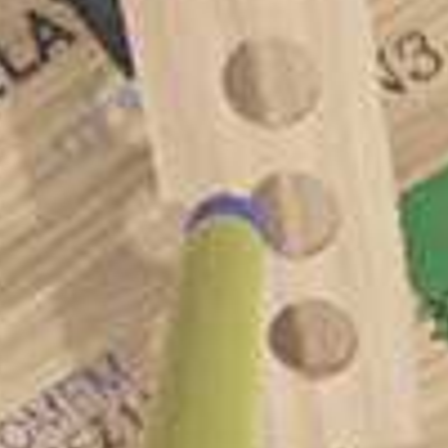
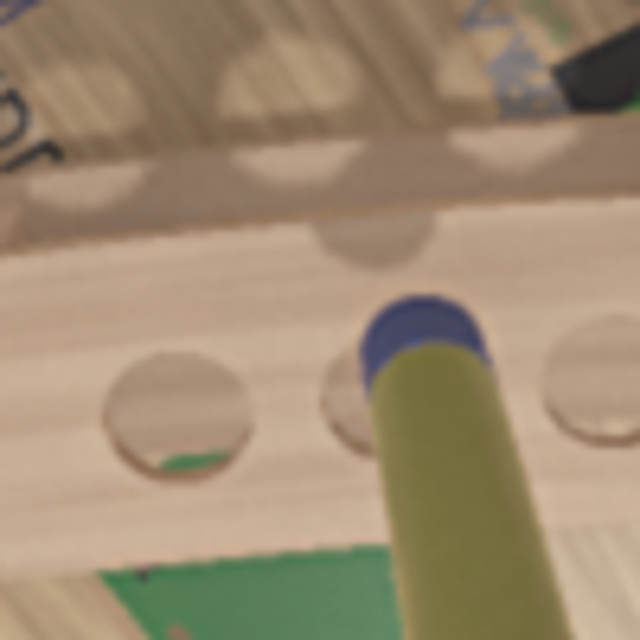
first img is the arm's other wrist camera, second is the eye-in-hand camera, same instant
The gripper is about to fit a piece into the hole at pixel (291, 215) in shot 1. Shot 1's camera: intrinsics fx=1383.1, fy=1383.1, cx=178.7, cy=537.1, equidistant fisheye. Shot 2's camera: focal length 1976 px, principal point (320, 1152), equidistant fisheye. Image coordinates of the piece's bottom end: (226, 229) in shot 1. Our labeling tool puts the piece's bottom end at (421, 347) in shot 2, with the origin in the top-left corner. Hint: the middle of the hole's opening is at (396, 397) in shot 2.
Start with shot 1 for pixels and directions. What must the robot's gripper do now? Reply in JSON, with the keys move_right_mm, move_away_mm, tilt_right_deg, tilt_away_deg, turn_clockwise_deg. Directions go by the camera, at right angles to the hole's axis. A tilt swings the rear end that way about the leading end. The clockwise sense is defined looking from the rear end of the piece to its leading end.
{"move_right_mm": 10.8, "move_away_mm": 1.1, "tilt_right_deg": 0, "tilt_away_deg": 3, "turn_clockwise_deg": 0}

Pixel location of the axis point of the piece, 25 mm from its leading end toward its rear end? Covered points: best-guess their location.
(220, 278)

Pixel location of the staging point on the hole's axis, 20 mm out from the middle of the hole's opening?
(293, 256)

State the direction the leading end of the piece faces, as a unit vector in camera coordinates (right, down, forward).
[0.07, -0.49, 0.87]

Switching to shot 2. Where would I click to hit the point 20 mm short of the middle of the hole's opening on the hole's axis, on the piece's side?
(402, 479)

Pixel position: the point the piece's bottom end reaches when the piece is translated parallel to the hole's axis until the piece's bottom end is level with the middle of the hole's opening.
(417, 308)

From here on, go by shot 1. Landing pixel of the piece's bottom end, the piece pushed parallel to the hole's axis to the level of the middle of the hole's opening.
(228, 207)
